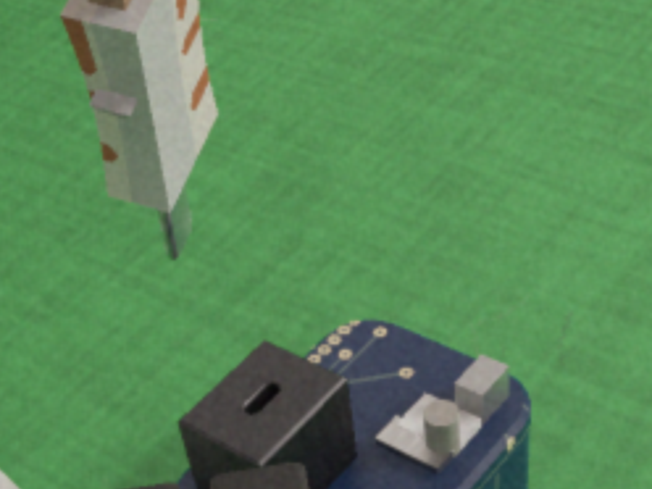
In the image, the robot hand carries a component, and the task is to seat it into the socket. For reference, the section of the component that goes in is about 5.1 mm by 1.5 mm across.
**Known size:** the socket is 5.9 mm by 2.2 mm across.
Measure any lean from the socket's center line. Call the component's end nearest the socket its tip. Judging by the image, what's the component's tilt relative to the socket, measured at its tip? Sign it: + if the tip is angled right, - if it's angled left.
-2.2°

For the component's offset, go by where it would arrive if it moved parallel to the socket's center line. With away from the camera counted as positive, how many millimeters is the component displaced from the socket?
-1.9 mm

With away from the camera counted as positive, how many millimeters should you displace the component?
1.9 mm

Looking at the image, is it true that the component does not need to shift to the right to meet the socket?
No

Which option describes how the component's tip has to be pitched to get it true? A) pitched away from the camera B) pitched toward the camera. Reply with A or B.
B

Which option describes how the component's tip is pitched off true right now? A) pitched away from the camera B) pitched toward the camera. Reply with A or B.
A

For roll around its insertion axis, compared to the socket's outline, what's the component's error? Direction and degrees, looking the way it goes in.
Counterclockwise 18.1°
